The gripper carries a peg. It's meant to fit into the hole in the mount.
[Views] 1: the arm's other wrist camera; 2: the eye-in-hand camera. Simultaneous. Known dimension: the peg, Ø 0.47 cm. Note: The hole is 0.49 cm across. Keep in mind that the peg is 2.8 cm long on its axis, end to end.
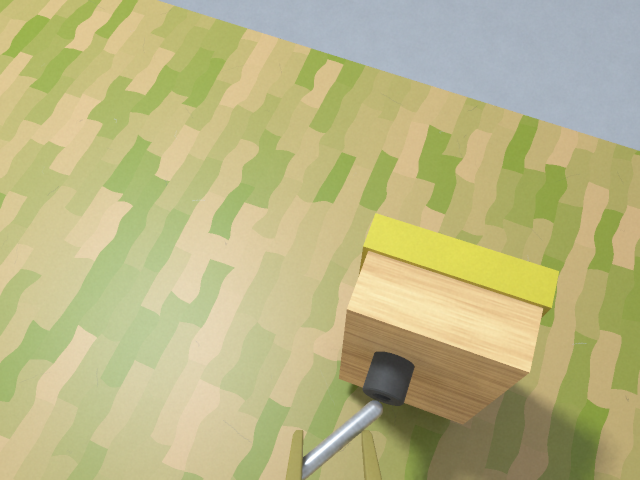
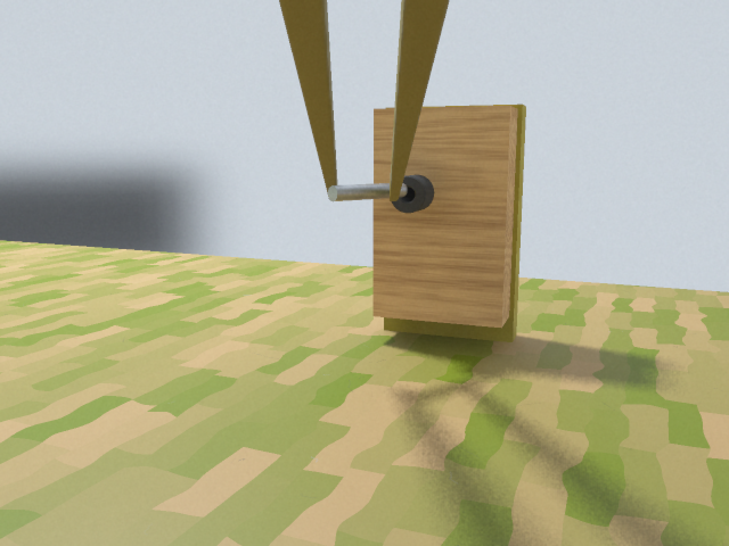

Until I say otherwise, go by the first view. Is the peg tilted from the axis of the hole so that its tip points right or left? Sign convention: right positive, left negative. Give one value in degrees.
31

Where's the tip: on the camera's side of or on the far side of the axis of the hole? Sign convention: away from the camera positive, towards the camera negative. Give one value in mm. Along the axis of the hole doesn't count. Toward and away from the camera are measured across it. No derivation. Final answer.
-2

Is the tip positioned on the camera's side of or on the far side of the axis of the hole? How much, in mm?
2 mm to the camera's side
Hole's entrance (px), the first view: (382, 397)
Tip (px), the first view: (380, 403)
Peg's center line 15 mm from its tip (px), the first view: (338, 439)
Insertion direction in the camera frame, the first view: [0.35, -0.84, 0.42]
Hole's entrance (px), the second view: (407, 194)
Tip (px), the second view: (405, 189)
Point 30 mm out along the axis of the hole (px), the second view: (376, 200)
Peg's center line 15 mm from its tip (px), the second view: (368, 191)
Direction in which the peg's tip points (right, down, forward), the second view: [0.78, -0.11, 0.61]
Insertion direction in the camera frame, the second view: [0.35, -0.16, 0.92]
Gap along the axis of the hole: 2 mm
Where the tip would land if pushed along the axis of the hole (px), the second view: (407, 189)
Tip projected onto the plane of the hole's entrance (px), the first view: (383, 396)
